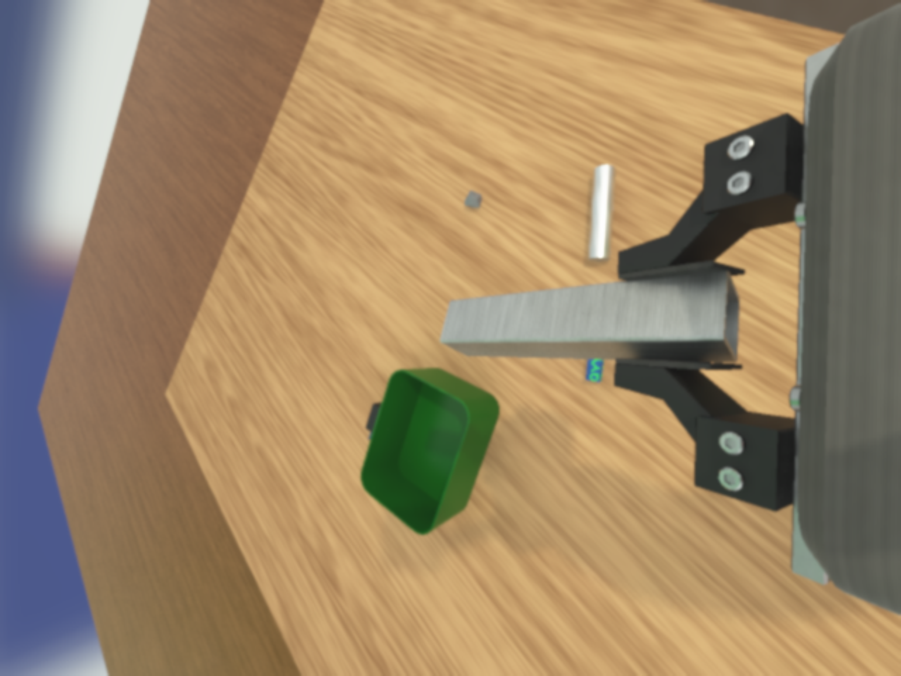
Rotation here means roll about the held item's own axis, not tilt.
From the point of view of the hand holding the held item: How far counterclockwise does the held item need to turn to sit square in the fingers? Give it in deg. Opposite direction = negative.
19
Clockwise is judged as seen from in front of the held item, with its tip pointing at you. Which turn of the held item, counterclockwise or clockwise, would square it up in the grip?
Clockwise
